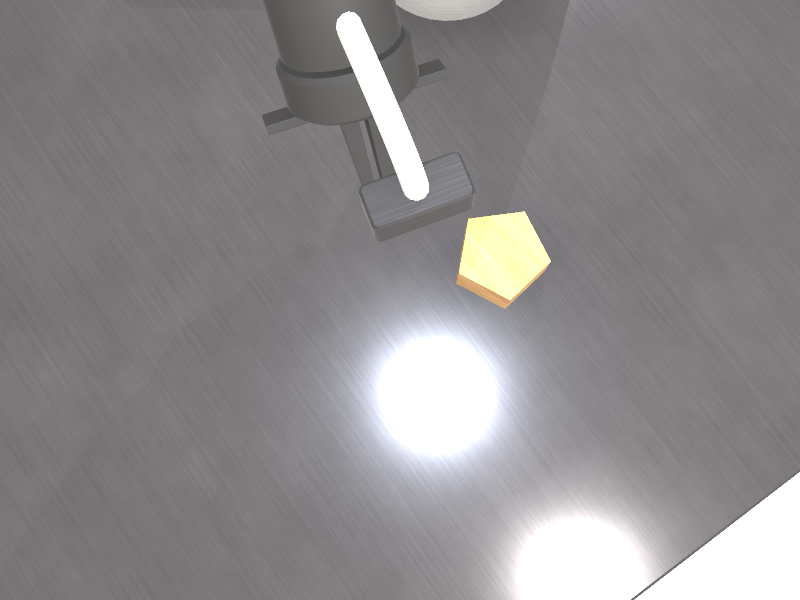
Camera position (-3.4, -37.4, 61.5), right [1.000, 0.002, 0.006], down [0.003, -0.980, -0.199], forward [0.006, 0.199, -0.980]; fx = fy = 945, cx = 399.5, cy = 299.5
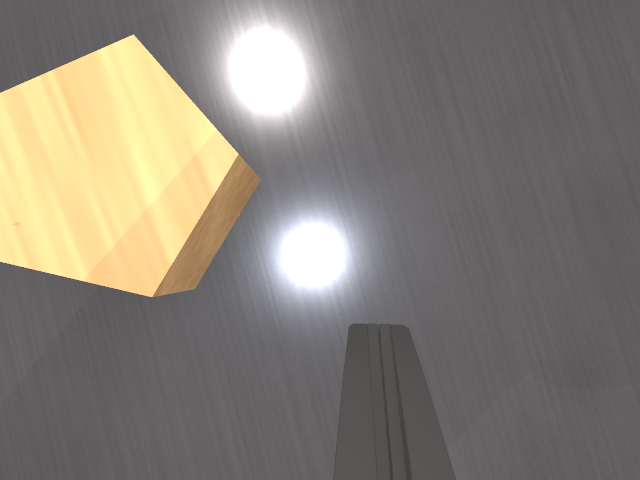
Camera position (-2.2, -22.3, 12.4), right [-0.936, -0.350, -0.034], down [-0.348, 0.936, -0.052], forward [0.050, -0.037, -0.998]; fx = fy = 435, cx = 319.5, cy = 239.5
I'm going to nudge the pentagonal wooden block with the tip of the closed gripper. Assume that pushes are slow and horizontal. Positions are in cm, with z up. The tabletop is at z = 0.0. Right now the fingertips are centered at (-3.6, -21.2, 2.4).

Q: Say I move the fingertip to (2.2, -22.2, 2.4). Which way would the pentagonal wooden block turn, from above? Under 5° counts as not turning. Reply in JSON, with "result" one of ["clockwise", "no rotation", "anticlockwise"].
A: {"result": "no rotation"}

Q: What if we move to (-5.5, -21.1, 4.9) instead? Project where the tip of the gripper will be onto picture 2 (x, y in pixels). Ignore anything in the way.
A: (498, 397)

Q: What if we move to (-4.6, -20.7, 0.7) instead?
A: (400, 350)

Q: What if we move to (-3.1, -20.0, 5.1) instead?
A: (338, 412)
